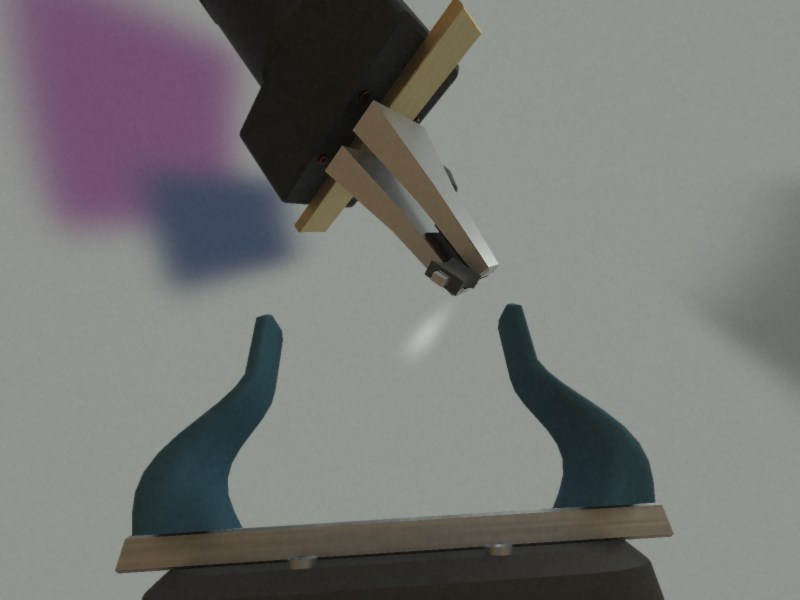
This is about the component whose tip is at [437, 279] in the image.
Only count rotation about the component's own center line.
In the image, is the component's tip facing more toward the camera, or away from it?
toward

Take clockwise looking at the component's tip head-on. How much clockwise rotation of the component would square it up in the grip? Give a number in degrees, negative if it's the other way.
21
